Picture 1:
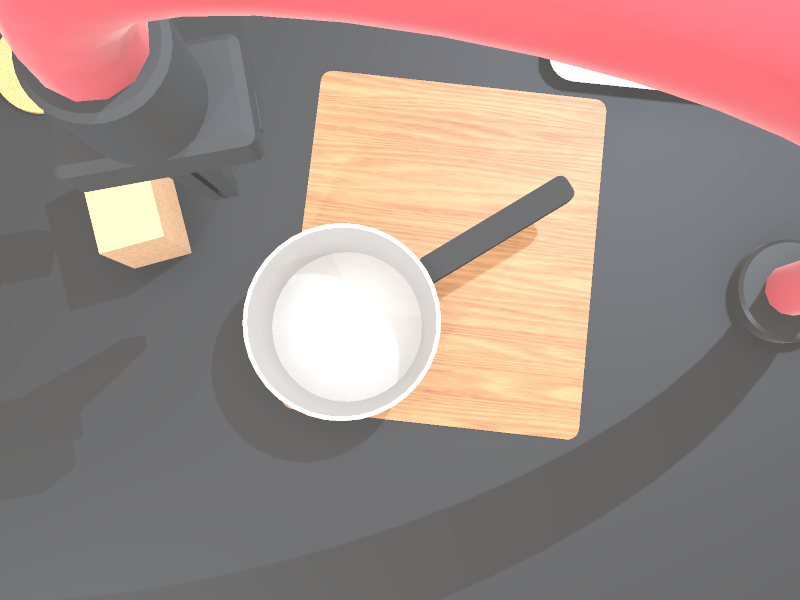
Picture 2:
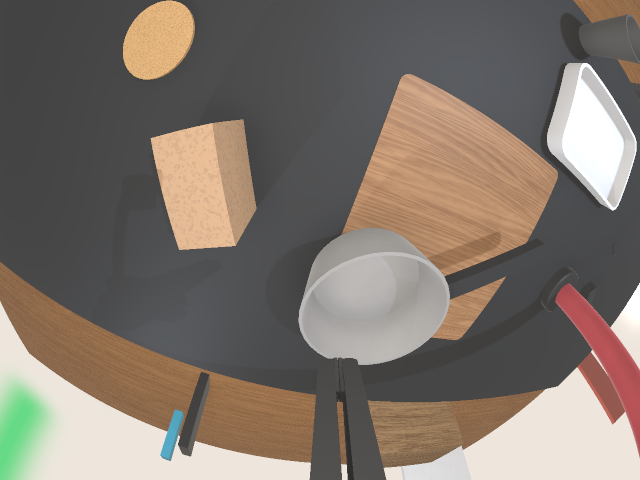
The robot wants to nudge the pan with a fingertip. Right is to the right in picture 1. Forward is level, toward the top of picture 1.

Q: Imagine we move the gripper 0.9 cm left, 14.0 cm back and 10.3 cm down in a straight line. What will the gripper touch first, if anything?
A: Nothing
